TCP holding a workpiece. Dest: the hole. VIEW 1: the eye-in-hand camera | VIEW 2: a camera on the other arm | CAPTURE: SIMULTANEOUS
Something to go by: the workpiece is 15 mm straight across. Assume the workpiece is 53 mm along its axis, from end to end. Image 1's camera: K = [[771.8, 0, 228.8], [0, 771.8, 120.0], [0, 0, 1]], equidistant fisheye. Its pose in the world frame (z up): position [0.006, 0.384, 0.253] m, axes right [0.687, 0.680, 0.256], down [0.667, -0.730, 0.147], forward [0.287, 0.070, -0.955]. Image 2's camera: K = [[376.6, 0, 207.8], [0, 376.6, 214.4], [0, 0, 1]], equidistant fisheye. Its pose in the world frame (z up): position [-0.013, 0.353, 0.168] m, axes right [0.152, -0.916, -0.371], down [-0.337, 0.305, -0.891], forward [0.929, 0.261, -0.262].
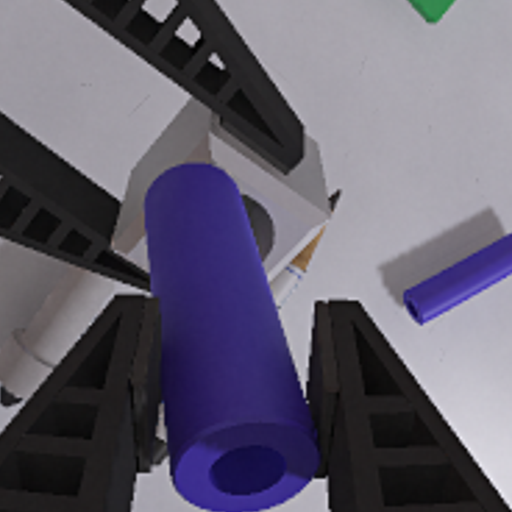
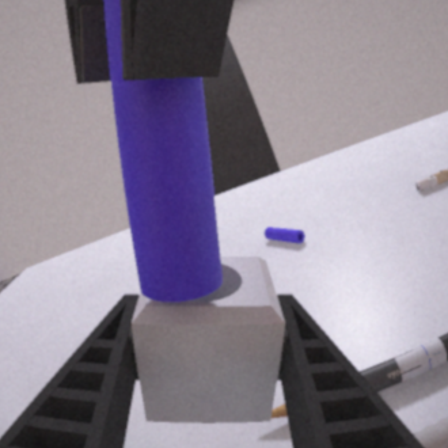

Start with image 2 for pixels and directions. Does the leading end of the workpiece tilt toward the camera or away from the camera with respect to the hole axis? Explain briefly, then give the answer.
If it were straight, the workpiece would be seen about 60° from end-on
It's seen about 67° from end-on
Its tail end leans 67 - 60 = 7° away from the camera, so its leading end points toward the camera
Answer: Toward
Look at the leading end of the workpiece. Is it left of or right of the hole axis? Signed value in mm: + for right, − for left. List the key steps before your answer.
Leading end at (181, 283), hole at (200, 279)
Gap along the axis ≈ 3.8 mm
Pushed straight in, it lands at (182, 301)
Its miss has a component of 19.3 px left
Scale that way ≈ 5.14 px/mm
Offset = 19.3 / 5.14 = 3.8 mm
Answer: -3.8
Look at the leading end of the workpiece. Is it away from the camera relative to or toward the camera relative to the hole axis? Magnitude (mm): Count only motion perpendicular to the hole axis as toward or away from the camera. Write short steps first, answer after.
Image 2: leading end at (181, 283), hole at (200, 279)
Image 1: leading end at (192, 206), hole at (222, 235)
Let g be the gap along the axis, d the offset away from image 2's camera, and s the offset to the right in image 2
s ≈ -3.8 mm
In image 2 it looks -0.7 mm out along the axis: 0.87 g + 0.5 d + 0.01 s = -0.7
In image 1 it looks -4.8 mm across the axis (right is positive): 0.84 d - 0.54 s = -4.8
Solving: g = 3.9 mm, d = -8.2 mm
Answer: Toward, 8.2 mm
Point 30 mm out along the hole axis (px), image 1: (216, 359)
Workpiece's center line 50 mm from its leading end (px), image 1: (243, 452)
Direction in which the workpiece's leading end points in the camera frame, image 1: [-0.14, -0.40, 0.91]
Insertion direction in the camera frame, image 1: [0.02, -0.41, 0.91]
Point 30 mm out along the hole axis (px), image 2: (199, 130)
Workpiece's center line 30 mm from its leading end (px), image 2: (160, 114)
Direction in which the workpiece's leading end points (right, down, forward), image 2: [0.10, 0.97, 0.22]
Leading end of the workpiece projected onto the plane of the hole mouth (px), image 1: (194, 193)
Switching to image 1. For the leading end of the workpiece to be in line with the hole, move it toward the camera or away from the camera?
Away
